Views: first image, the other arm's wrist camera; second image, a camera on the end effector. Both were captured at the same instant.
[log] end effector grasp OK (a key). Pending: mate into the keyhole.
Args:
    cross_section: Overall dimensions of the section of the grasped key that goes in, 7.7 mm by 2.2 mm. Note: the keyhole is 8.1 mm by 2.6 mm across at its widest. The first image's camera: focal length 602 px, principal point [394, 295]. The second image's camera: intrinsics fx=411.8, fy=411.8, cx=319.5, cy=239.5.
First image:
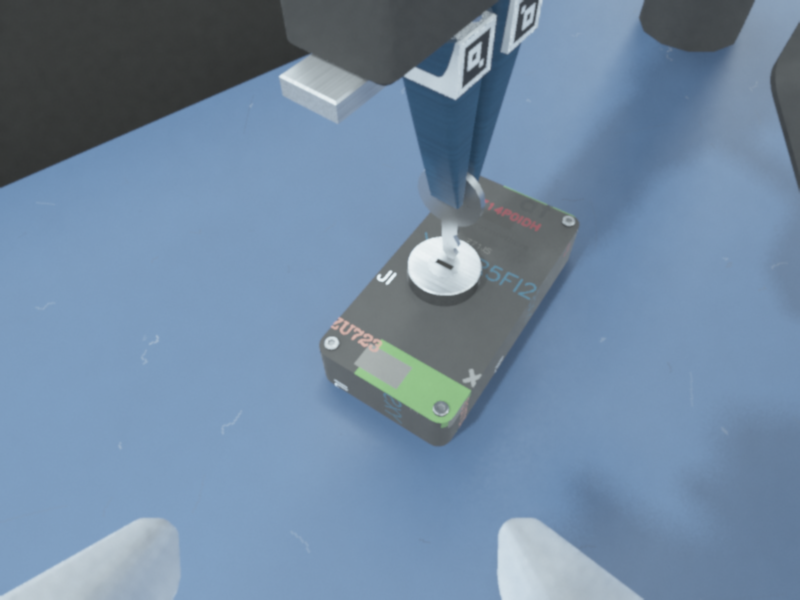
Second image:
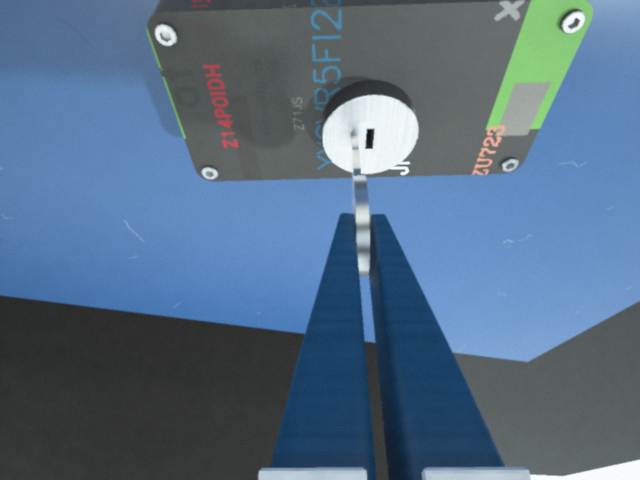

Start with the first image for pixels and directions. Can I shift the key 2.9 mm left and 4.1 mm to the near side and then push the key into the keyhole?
Not yet. Swing the key's tail end 4° right and 3° to the near side, pivoting on its leading end. Then make that move, and slide it straight in.

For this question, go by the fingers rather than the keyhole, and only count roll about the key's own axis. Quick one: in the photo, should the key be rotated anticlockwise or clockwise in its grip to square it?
It should be rotated clockwise in its grip.
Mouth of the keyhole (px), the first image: [444, 264]
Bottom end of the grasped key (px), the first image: [451, 256]
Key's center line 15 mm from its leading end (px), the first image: [451, 231]
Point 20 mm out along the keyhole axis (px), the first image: [446, 232]
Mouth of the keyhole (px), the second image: [369, 138]
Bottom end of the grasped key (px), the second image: [354, 138]
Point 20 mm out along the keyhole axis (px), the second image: [375, 182]
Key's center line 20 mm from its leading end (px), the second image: [357, 186]
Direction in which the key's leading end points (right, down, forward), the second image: [0.00, -0.84, 0.55]
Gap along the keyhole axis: 0.7 mm
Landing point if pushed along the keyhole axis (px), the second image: [354, 137]
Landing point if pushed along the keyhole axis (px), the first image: [451, 257]
